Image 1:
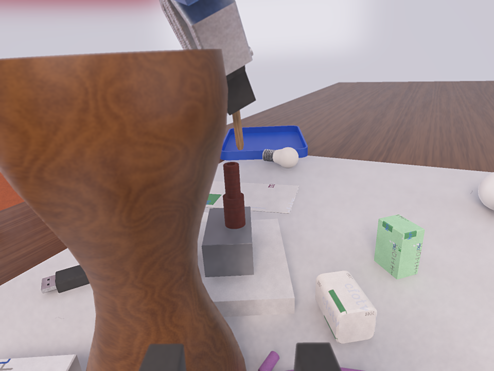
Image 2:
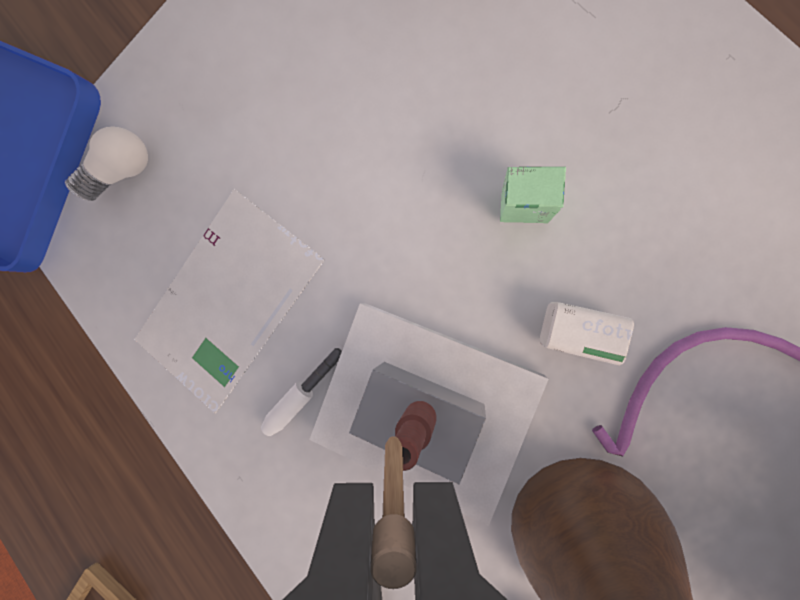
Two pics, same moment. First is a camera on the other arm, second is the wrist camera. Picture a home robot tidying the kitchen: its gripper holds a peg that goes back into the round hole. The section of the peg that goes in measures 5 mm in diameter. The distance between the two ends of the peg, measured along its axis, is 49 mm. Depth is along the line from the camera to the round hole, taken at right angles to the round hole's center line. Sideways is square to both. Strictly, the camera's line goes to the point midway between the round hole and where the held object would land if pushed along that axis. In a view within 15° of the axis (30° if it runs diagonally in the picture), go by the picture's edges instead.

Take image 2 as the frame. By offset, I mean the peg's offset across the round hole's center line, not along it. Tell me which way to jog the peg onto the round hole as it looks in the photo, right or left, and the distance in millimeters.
Right, 4.6 millimeters
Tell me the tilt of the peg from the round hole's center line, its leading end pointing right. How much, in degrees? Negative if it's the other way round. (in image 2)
-14
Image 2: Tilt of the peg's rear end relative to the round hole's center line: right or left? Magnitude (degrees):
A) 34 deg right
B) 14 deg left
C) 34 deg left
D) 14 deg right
D
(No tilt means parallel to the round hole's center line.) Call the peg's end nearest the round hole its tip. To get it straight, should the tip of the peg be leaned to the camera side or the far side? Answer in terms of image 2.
Lean it 2° to the far side.
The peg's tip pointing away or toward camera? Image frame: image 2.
toward
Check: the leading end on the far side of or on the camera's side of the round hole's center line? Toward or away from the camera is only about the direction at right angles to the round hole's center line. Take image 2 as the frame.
camera's side
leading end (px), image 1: (240, 148)
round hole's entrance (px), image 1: (231, 164)
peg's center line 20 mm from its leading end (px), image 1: (236, 120)
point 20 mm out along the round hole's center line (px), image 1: (228, 133)
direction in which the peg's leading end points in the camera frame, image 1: [0.10, 0.81, 0.58]
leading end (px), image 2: (393, 441)
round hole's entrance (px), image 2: (402, 455)
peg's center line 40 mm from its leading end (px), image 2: (393, 536)
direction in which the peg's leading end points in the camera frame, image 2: [-0.02, -0.13, 0.99]
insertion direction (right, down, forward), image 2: [0.19, 0.01, 0.98]
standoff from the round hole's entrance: 8.7 mm
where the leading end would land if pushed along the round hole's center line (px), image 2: (398, 432)
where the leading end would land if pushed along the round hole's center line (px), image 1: (241, 161)
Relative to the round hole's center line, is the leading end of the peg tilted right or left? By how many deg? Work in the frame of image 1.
right, 3 deg
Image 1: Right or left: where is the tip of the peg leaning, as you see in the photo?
right
